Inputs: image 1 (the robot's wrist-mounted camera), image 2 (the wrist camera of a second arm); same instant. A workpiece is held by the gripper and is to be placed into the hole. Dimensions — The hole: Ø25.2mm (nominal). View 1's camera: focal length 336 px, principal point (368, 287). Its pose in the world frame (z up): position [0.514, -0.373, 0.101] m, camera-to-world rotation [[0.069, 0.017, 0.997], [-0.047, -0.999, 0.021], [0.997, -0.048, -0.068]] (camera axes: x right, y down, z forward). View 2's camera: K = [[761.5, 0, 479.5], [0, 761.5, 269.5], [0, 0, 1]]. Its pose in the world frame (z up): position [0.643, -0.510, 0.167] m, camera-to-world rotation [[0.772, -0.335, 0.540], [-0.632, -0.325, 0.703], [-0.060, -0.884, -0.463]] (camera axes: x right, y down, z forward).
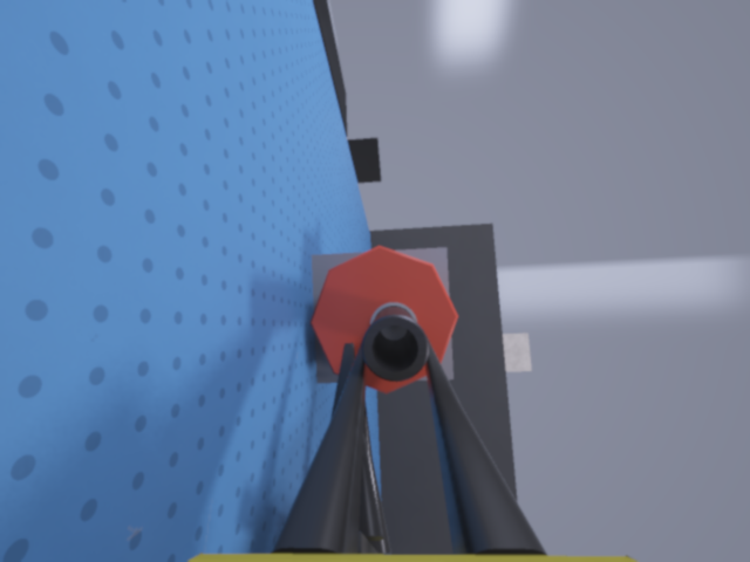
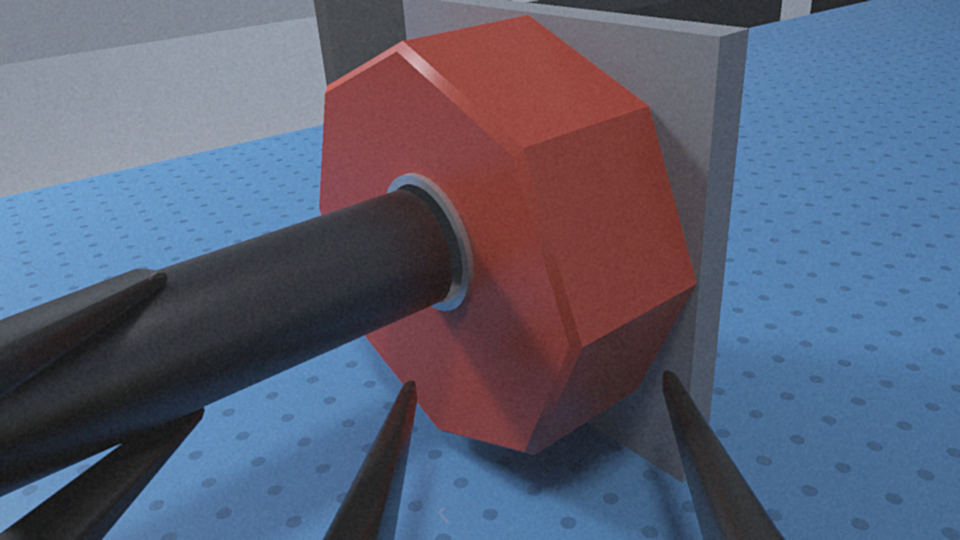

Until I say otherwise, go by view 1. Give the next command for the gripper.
It's lined up and straight, so slide it straight in.
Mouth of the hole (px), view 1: (393, 326)
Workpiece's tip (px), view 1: (393, 326)
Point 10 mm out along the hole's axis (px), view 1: (393, 327)
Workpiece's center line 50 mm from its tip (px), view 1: (394, 337)
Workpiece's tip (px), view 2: (415, 247)
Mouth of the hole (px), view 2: (423, 244)
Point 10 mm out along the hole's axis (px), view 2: (382, 260)
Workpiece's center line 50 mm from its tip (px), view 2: (168, 343)
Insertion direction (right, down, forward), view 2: [0.77, -0.34, 0.54]
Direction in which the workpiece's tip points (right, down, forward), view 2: [0.77, -0.33, 0.54]
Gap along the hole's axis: 2 mm
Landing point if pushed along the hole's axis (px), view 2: (423, 244)
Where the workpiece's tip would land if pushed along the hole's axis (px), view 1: (393, 326)
